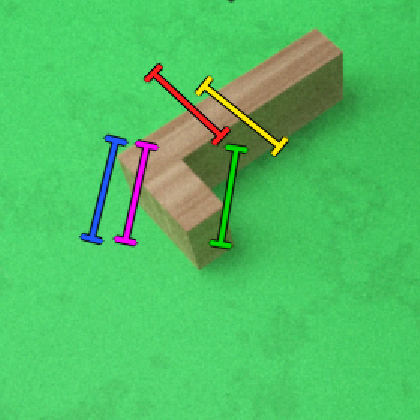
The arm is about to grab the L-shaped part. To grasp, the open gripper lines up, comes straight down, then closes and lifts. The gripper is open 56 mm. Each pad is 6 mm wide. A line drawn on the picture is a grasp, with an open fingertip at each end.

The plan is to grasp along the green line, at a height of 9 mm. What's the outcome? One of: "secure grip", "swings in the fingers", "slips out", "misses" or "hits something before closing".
hits something before closing
